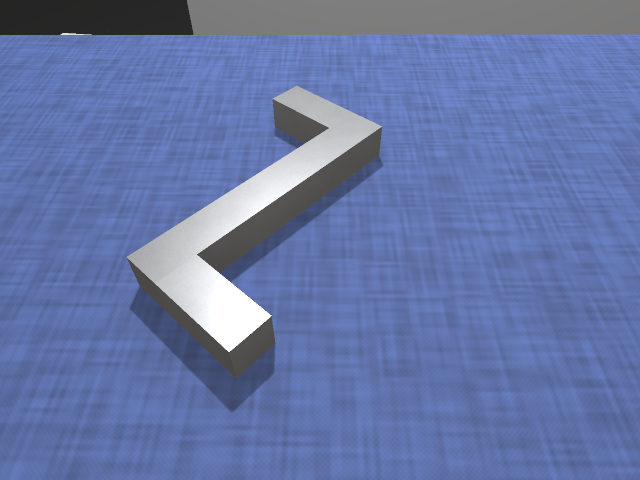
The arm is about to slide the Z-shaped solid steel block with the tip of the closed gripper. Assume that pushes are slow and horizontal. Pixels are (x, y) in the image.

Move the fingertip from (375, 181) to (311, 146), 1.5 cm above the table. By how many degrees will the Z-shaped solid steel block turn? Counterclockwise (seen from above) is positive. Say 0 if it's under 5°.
18
